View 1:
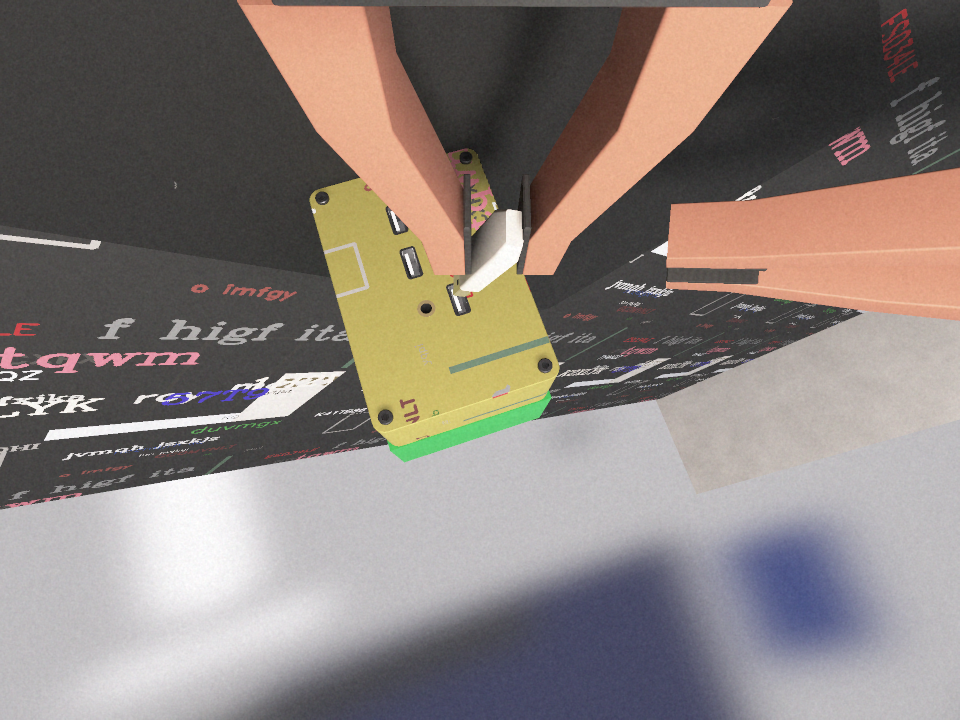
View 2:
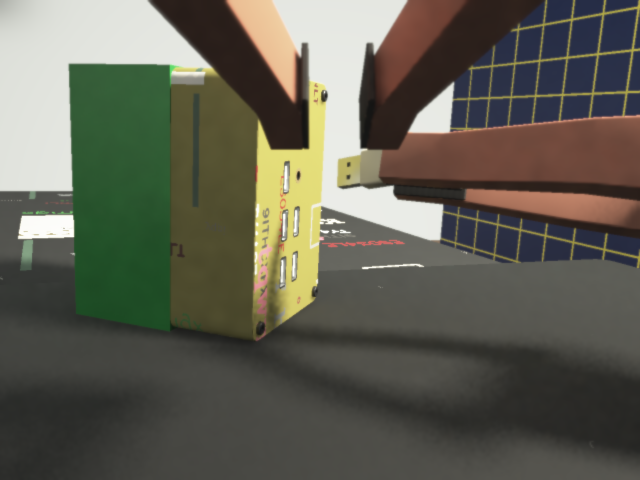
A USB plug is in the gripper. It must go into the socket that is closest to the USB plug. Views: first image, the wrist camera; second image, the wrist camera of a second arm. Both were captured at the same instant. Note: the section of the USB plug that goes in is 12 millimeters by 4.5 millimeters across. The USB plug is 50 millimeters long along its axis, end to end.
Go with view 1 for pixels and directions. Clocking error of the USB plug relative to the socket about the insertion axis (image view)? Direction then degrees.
CW 18 deg
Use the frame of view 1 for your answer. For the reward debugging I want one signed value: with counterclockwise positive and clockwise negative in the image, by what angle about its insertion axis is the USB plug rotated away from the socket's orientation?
-18°
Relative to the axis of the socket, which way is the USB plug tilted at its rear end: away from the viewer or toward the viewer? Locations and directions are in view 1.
toward
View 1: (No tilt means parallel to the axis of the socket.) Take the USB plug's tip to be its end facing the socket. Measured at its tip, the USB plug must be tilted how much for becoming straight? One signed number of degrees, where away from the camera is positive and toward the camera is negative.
-9°
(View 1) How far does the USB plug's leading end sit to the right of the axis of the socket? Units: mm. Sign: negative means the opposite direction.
0.8
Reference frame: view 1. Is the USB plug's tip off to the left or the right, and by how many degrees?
The left, 18°
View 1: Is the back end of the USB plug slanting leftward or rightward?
It slants rightward.
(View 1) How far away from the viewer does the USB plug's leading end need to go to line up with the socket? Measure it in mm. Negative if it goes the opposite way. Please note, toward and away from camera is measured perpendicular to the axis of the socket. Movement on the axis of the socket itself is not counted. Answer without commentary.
2.9
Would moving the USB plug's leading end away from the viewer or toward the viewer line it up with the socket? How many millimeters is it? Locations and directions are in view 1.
away, 2.9 mm
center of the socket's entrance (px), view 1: (458, 298)
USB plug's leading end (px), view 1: (459, 279)
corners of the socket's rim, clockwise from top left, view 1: (447, 286), (459, 283), (469, 310), (457, 314)
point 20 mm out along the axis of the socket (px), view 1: (456, 277)
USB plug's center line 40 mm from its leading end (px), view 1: (501, 240)
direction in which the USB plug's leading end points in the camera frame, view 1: [-0.33, 0.14, 0.93]
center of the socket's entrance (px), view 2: (286, 177)
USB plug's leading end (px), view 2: (340, 174)
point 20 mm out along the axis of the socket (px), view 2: (330, 180)
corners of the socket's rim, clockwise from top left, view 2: (284, 163), (289, 162), (288, 191), (283, 192)
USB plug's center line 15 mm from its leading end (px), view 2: (371, 168)
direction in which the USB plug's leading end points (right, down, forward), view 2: [-0.80, 0.08, 0.60]
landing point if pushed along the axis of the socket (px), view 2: (286, 170)
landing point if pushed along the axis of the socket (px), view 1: (461, 305)
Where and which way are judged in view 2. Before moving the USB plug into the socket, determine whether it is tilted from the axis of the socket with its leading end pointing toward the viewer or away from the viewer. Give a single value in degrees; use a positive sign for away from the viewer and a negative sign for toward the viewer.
17
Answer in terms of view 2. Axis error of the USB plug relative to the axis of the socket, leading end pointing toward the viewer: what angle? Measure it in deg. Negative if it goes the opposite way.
-17
